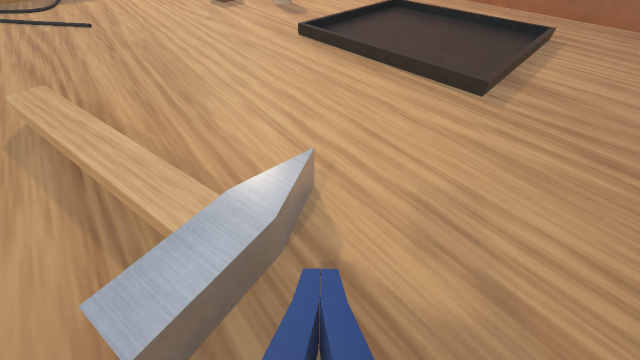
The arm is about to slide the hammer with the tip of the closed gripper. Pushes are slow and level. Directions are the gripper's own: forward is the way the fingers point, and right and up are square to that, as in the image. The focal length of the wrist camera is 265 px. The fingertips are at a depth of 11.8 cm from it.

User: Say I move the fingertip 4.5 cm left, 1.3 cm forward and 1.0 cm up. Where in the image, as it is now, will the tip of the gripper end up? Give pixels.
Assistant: (230, 252)

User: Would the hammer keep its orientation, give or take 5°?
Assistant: Yes.

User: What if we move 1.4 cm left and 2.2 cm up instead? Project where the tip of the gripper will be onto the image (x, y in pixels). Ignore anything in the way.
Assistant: (288, 241)

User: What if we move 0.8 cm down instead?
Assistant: (319, 306)

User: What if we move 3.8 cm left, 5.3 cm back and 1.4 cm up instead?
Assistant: (162, 353)

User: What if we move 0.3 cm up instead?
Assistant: (320, 282)
